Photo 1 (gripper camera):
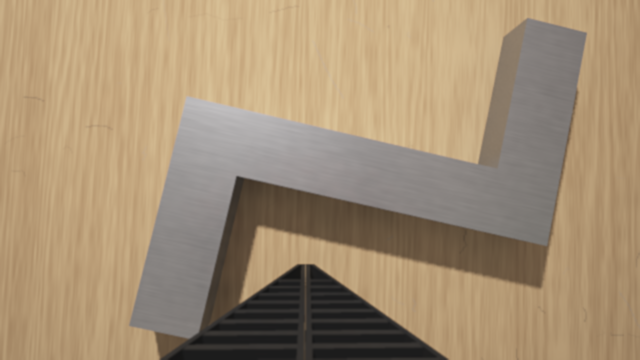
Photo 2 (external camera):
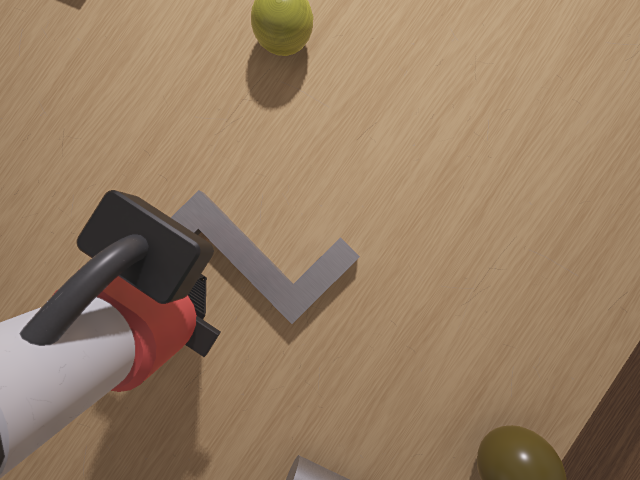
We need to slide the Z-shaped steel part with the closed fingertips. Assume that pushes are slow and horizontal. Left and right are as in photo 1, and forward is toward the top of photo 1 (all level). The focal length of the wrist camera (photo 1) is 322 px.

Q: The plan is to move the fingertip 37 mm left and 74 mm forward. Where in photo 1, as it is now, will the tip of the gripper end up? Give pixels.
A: (215, 92)

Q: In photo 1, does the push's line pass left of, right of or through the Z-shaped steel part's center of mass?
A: Left of it

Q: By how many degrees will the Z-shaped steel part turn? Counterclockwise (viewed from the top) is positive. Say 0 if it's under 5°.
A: -21
